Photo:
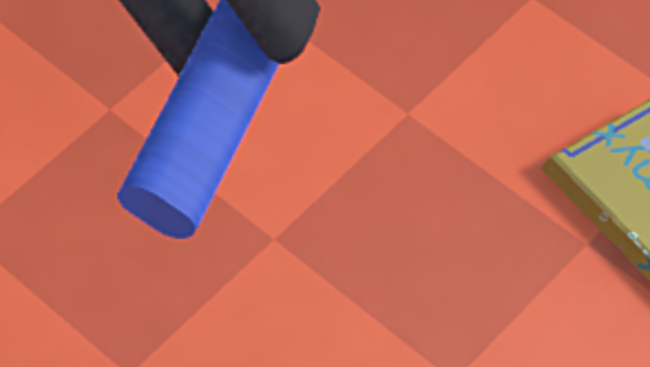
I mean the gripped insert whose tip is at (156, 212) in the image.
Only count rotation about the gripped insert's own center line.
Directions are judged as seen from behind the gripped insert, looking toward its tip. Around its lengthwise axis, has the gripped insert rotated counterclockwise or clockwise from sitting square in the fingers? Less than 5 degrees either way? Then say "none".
clockwise
